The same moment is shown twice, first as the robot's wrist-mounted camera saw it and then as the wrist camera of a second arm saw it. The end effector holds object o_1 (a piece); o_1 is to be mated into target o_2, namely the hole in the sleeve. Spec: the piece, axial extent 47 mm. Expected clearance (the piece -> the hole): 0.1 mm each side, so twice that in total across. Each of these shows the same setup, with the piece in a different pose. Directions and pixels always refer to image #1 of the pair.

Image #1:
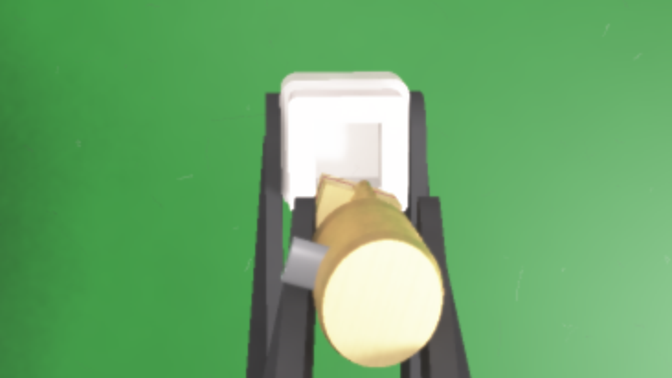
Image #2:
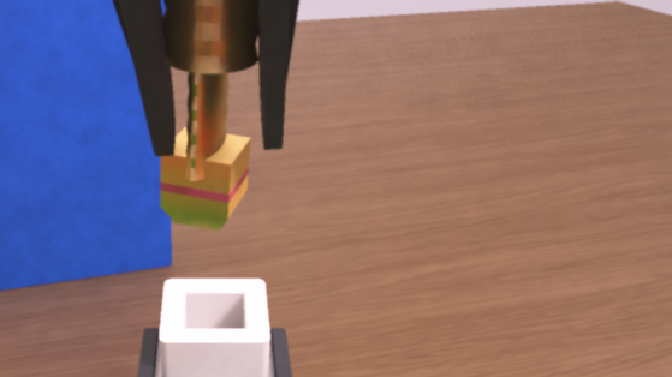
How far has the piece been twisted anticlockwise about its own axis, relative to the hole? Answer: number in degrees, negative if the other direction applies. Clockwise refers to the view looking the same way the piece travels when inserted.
-18
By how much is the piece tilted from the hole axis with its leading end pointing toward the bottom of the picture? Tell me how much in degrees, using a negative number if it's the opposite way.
+2
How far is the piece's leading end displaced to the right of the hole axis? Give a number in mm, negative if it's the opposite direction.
-2
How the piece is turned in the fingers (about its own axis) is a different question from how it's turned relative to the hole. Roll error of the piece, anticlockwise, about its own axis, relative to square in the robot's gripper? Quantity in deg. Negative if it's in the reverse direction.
-17
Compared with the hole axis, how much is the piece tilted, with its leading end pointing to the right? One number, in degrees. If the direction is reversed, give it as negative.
-2
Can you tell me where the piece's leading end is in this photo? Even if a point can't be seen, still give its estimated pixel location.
(344, 213)
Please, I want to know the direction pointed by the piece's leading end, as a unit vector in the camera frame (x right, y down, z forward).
[-0.09, -0.15, 0.98]

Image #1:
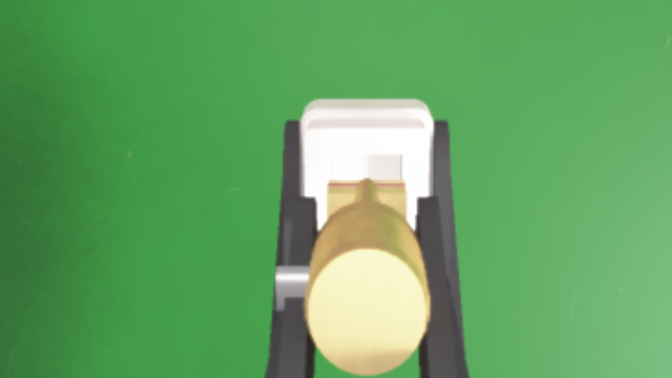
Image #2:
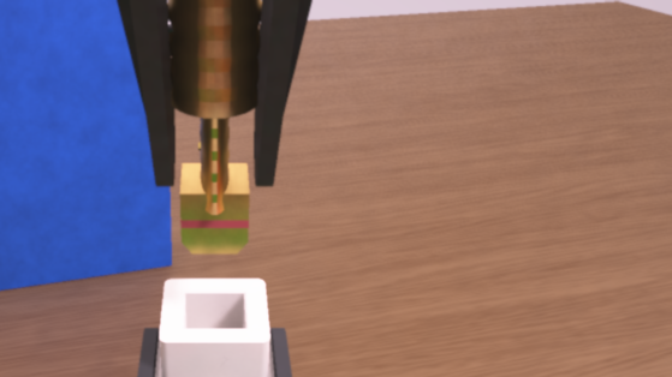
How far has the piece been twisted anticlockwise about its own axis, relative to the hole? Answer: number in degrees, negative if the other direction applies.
0
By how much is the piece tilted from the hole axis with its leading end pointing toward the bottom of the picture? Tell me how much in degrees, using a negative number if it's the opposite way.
0
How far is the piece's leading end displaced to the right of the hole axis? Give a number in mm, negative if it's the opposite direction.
0
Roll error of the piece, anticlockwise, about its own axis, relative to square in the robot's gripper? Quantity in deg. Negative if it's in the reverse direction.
0
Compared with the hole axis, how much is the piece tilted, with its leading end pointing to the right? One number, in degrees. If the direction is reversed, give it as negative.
0
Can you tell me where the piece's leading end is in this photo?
(366, 211)
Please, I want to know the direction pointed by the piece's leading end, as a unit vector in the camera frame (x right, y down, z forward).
[0.02, -0.18, 0.98]

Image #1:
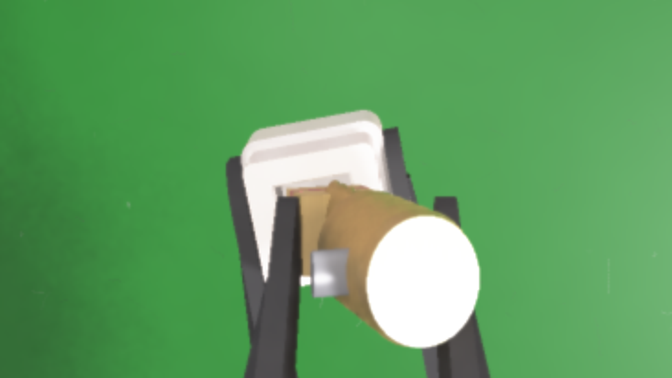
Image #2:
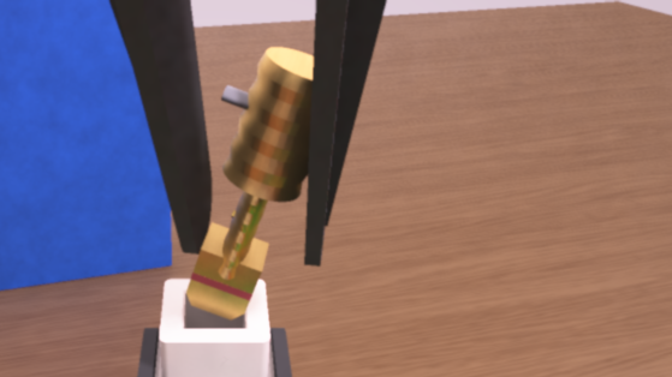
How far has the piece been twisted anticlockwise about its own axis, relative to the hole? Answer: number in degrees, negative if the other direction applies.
-10
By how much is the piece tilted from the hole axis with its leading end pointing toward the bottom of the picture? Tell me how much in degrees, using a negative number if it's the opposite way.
+6
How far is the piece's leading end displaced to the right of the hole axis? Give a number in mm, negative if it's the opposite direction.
0
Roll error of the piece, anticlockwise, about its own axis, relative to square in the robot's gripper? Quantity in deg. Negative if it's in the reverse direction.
+1
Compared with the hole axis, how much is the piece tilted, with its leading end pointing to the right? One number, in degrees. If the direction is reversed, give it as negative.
-17
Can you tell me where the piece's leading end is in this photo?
(318, 220)
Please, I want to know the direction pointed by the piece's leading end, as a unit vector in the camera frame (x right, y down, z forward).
[-0.27, -0.07, 0.96]
